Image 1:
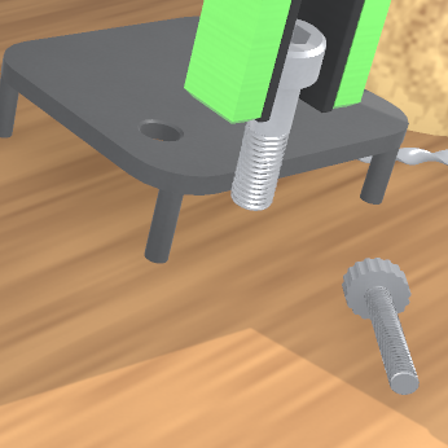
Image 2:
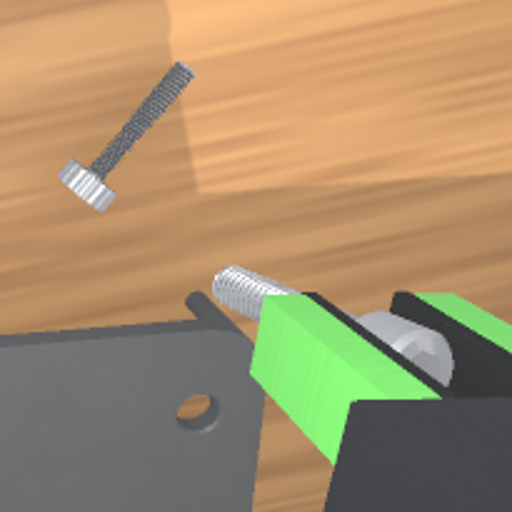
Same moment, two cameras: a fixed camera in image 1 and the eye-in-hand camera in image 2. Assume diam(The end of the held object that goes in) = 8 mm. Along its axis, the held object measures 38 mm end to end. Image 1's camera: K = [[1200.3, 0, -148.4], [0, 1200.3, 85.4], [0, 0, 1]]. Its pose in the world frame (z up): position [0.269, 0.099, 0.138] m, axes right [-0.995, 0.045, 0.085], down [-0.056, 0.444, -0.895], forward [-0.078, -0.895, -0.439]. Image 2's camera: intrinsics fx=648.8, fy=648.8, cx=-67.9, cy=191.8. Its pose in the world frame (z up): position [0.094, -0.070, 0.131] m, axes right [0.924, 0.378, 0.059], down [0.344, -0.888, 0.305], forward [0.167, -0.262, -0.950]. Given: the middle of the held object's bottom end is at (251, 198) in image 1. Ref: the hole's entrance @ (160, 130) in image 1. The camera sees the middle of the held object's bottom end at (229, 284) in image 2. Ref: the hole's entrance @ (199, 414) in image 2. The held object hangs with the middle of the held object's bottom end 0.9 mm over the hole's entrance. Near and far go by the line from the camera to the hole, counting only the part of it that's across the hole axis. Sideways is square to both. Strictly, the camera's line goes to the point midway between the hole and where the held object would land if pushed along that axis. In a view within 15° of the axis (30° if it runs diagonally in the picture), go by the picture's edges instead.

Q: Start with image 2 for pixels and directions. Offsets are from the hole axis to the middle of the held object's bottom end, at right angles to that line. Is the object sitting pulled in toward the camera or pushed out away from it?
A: Pulled in toward the camera, 21.2 mm.
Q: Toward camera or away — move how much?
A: 21.2 mm away from the camera.
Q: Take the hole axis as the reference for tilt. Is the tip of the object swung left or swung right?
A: It's swung left.
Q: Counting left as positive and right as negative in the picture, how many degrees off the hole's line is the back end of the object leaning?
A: -12°
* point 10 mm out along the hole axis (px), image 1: (170, 88)
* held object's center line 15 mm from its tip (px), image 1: (265, 138)
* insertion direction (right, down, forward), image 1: [-0.08, 0.89, 0.44]
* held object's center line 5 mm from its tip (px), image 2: (247, 292)
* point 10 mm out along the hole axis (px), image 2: (223, 447)
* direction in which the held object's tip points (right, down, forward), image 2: [-0.22, -0.18, 0.96]
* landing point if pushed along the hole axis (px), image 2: (227, 282)
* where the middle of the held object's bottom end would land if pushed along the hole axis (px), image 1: (249, 202)
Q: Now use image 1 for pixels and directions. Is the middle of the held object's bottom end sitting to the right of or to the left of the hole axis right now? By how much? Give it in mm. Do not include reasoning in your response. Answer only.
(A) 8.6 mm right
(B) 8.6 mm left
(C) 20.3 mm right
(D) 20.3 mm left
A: C
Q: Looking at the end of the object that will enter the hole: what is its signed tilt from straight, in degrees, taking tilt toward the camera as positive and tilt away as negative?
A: -12°
